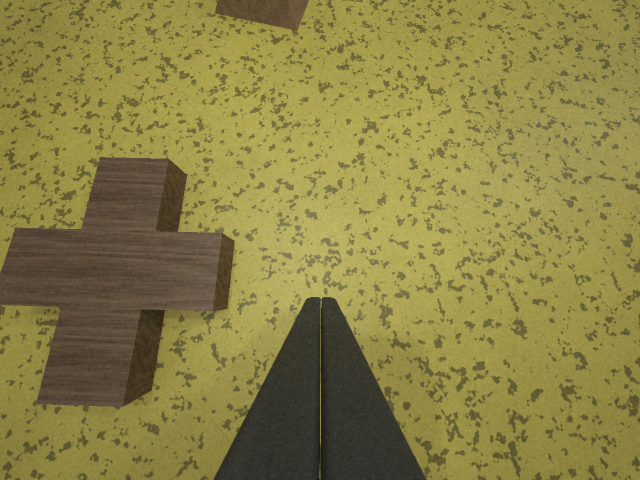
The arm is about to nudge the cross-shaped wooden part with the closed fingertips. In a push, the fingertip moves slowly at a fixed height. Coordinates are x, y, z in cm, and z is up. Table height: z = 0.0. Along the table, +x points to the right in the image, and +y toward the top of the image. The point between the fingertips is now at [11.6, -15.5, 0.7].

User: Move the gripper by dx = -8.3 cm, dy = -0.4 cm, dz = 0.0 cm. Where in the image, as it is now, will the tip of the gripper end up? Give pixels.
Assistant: [99, 314]

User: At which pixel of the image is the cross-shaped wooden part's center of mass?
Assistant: [124, 269]

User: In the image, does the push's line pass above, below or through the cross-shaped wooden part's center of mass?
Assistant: Below it

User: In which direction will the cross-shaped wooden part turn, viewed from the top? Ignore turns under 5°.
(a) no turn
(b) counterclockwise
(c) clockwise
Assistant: c

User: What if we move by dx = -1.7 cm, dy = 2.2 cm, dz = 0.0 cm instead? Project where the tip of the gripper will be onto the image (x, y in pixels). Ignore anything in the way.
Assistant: [278, 246]
